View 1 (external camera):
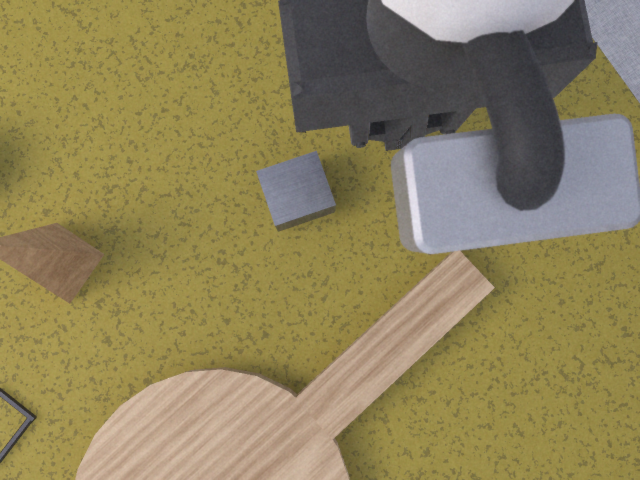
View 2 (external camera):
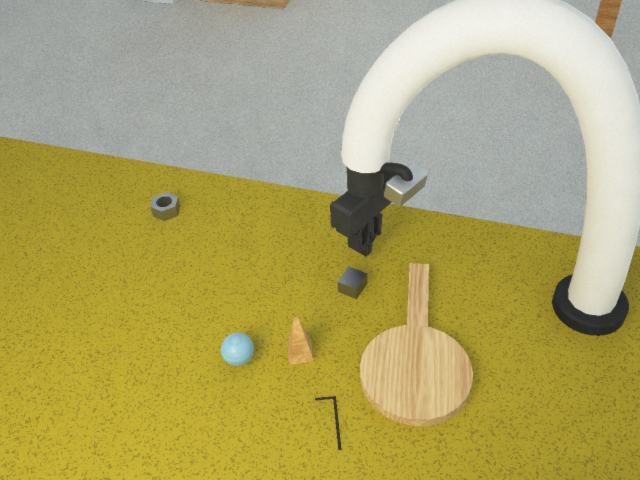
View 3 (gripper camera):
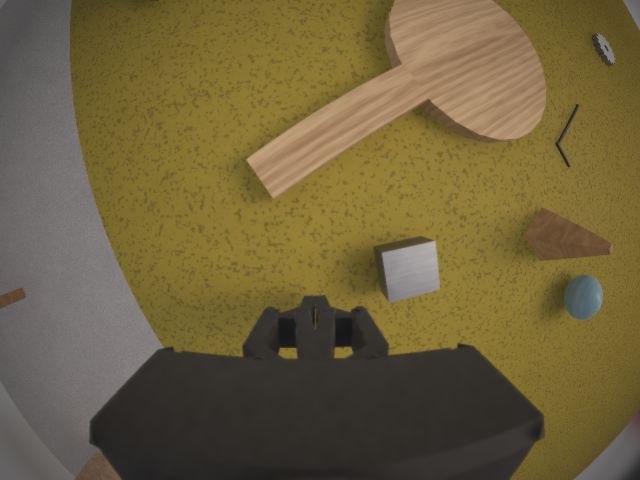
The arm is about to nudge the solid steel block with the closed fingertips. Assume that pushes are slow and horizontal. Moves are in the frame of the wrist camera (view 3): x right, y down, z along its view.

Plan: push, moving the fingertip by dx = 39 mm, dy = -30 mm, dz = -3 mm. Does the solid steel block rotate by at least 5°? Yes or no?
Yes

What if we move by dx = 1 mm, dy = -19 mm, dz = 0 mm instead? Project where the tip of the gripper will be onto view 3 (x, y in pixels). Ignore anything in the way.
(317, 275)
